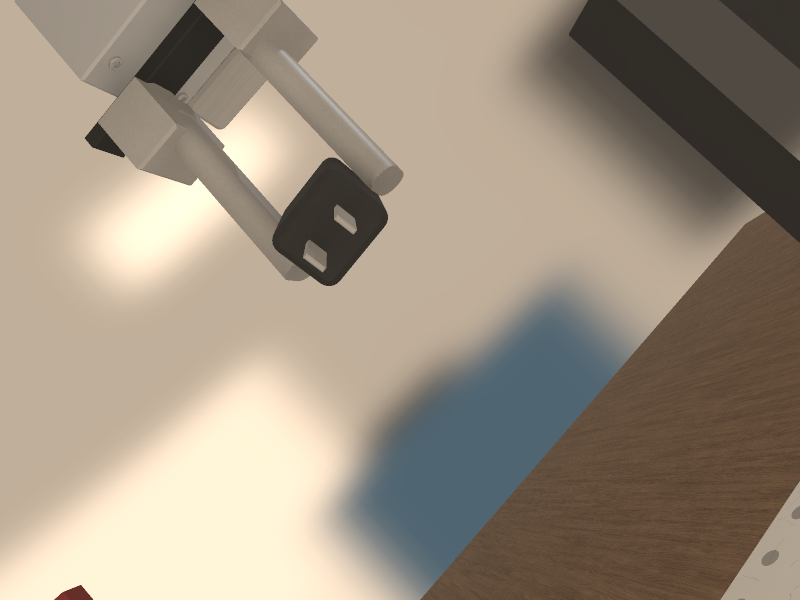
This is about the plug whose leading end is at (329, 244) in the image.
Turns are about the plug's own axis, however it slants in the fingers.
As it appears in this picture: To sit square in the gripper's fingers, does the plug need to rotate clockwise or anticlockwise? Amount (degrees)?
4° clockwise
